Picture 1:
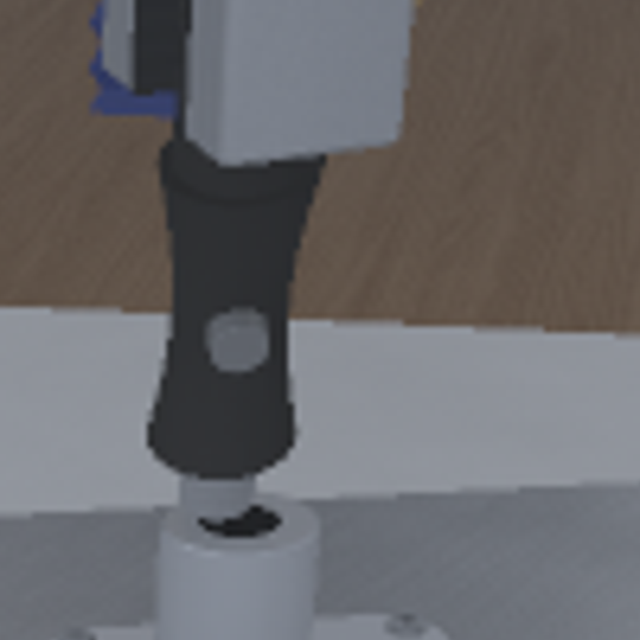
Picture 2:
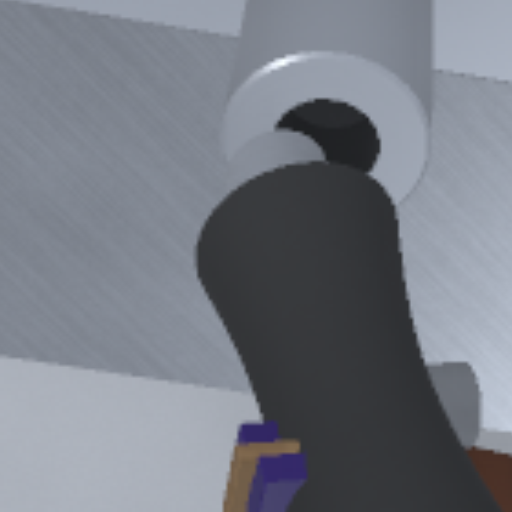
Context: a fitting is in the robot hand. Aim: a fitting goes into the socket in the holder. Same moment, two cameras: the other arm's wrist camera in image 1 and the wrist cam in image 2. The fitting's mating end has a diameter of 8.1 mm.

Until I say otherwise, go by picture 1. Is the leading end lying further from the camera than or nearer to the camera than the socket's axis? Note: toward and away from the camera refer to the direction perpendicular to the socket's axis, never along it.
Further

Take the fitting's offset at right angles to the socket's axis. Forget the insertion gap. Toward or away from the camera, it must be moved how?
Toward the camera

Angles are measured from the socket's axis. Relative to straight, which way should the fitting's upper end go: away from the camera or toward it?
Its upper end should go away from the camera.

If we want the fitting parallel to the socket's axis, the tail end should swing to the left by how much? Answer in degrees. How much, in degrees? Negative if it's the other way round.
1
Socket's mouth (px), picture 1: [239, 520]
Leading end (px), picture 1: [216, 497]
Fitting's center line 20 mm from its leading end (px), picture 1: [227, 347]
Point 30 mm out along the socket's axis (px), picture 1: [257, 247]
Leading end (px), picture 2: [274, 169]
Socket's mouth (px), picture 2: [325, 145]
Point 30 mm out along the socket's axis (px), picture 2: [296, 410]
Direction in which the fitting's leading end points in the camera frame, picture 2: [-0.27, -0.48, 0.83]
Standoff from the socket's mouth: 1 mm
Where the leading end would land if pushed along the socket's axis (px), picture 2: [276, 159]
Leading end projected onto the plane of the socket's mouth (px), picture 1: [215, 507]

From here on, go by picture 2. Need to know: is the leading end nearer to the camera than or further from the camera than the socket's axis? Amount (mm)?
2 mm further

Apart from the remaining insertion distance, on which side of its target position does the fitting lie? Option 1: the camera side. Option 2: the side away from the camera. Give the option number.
2
